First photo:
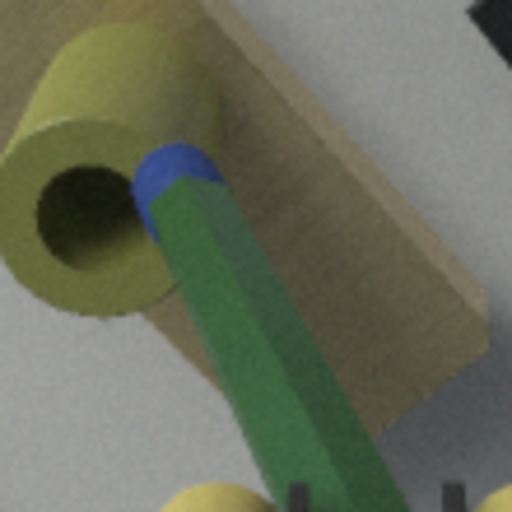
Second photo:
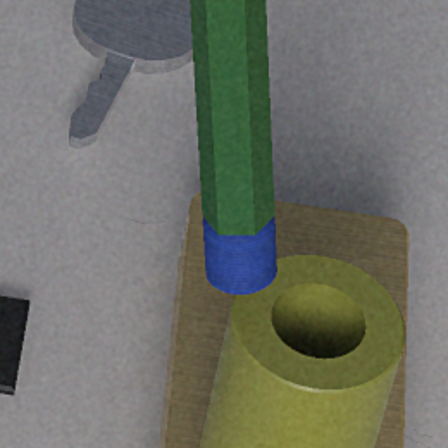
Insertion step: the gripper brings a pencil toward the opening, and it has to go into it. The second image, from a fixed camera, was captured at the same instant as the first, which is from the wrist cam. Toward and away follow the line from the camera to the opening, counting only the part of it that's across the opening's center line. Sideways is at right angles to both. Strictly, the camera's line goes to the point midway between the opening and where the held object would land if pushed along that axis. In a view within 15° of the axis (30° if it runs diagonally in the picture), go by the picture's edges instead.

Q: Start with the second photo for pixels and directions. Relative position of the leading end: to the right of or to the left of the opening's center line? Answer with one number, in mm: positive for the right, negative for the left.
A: -13.0
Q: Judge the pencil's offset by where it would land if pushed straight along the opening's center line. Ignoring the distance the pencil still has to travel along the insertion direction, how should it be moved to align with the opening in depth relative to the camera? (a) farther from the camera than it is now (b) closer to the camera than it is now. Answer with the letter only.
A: b
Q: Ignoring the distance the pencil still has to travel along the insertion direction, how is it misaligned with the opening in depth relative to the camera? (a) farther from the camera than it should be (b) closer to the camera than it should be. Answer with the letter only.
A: a
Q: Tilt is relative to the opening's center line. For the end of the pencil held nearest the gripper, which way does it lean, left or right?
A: left
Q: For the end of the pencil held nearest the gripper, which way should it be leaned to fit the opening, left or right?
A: right
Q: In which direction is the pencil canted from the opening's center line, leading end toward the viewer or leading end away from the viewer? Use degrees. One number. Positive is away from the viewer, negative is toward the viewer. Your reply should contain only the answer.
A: -8
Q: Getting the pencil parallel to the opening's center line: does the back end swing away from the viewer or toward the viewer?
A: toward
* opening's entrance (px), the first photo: (93, 220)
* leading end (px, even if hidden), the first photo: (175, 183)
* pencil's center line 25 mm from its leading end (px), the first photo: (212, 257)
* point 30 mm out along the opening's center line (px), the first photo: (59, 315)
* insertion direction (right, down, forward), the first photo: [0.00, -0.53, 0.85]
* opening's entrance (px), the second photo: (318, 320)
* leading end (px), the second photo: (241, 276)
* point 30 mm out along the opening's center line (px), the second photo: (352, 189)
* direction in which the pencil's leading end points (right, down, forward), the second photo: [0.05, 0.85, 0.52]
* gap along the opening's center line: 4.8 mm
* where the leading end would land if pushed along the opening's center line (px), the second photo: (237, 296)
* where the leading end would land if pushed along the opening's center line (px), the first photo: (179, 170)
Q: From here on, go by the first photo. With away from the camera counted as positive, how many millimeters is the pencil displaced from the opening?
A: -10.1 mm
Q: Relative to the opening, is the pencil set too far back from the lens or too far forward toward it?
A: Too far forward toward the lens, 10.1 mm.
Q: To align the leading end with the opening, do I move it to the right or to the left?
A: left
